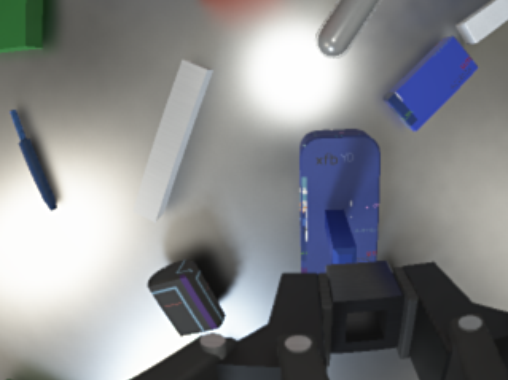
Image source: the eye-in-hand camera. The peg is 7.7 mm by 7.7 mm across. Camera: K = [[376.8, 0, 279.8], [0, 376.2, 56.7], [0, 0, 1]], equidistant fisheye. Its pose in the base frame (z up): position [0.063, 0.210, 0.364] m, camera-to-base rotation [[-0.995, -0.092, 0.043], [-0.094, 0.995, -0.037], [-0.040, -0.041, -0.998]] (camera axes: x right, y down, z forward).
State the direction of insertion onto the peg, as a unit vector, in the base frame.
[0.00, 0.00, -1.00]
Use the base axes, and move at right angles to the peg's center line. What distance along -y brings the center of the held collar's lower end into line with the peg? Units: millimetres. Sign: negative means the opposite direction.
-0.4
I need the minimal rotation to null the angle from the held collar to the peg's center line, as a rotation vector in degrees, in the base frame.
[0, 0, 0]
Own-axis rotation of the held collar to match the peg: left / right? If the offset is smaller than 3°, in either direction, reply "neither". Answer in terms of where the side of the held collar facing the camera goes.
neither
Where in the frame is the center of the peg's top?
(345, 260)
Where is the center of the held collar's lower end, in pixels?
(355, 287)
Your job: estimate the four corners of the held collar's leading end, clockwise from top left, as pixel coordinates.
(325, 264), (387, 259), (383, 308), (324, 312)
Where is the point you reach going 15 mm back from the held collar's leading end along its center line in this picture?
(364, 318)
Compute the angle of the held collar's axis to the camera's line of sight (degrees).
34°
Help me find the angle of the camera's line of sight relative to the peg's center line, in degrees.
30°
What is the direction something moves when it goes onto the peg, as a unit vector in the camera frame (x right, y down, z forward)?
[0.04, 0.04, 1.00]
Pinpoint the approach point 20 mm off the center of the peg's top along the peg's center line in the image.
(353, 293)
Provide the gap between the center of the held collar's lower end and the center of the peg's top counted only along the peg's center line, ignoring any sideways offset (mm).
17.5 mm
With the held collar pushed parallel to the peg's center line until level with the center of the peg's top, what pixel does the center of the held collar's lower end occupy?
(347, 259)
